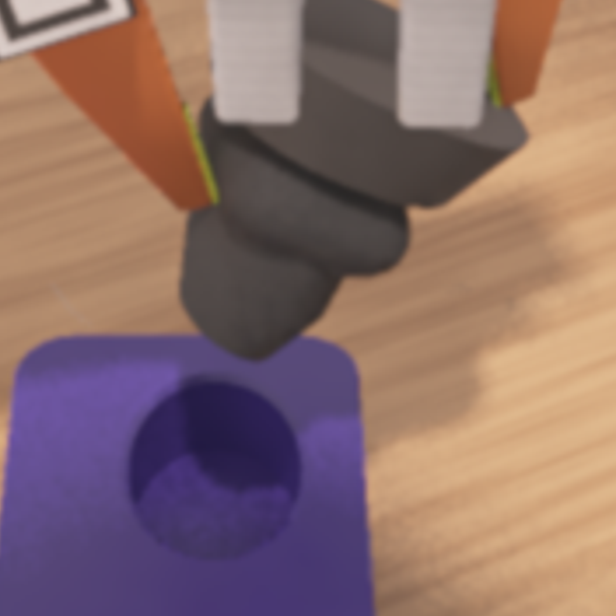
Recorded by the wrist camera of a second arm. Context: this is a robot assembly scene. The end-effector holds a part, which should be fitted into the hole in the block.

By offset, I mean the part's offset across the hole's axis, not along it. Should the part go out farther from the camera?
No

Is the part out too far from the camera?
Yes

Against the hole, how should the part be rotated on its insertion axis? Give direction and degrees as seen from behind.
Clockwise 8.3°

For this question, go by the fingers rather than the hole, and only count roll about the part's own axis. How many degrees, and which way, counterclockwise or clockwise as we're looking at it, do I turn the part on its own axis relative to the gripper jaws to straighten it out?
2.7 degrees clockwise

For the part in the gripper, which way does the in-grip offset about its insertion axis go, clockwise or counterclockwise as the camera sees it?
counterclockwise

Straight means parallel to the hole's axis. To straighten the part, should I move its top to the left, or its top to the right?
Top to the left

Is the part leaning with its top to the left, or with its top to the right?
Top to the right

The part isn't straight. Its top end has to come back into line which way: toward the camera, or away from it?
toward

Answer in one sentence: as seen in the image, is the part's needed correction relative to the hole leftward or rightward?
Its needed correction is leftward.

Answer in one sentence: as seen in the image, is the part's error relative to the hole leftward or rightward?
Its error is rightward.

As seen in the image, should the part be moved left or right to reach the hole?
Left
